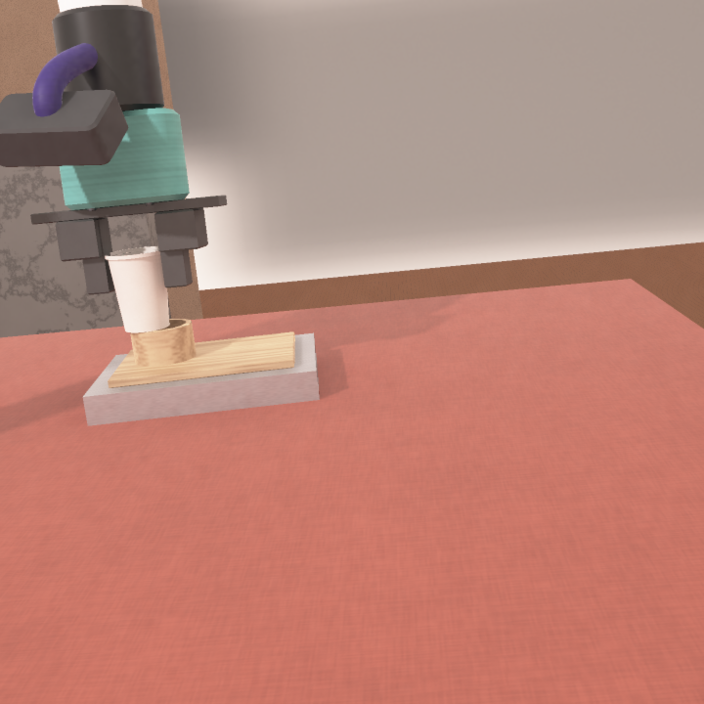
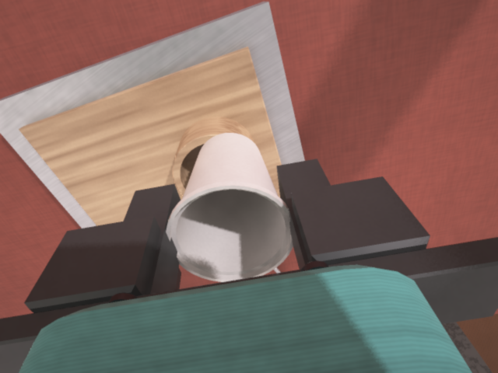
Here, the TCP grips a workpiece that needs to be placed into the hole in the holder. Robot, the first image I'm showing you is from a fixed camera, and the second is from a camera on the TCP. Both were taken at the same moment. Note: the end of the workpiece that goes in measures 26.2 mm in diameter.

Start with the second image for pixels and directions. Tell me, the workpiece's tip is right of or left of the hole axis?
right
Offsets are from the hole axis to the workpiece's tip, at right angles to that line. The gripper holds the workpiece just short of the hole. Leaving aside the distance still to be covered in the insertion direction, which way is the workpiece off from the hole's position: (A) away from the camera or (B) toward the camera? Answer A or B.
B
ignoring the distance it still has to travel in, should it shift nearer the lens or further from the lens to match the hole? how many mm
further from the lens, 6.4 mm
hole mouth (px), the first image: [160, 325]
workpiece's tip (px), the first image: [147, 327]
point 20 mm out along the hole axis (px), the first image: [155, 292]
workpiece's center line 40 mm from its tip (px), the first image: [137, 261]
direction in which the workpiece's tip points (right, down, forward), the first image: [0.10, 0.97, 0.24]
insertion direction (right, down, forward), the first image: [0.10, 0.97, 0.24]
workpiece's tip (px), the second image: [229, 162]
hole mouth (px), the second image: [216, 175]
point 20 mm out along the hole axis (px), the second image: [215, 203]
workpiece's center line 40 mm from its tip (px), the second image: [231, 225]
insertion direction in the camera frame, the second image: [-0.07, -0.55, 0.83]
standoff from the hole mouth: 0.2 mm
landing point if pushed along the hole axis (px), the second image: [229, 162]
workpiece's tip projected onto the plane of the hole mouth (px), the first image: [147, 328]
